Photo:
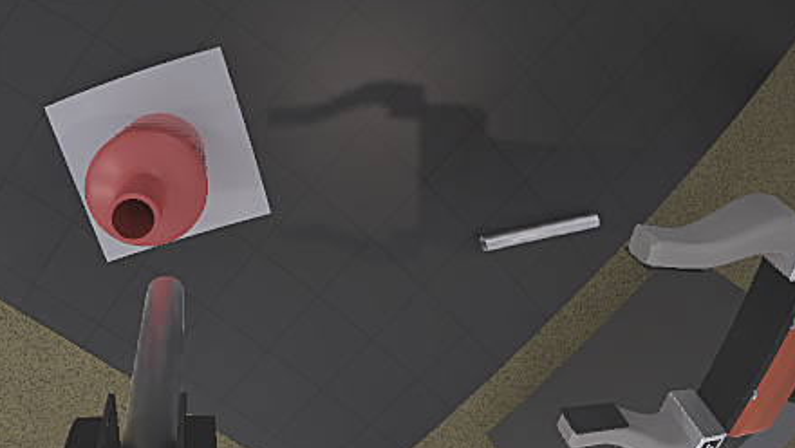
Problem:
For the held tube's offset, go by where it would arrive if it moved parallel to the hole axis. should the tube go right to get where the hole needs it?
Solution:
no

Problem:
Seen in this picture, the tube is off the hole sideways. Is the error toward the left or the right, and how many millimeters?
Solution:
Toward the right, 13.9 mm

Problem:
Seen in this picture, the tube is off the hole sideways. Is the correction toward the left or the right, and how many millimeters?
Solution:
Toward the left, 13.9 mm

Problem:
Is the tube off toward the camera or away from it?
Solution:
away

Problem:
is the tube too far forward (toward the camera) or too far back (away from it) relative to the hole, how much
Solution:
too far back, 17.5 mm

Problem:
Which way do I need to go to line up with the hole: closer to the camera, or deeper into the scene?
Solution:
Closer to the camera.
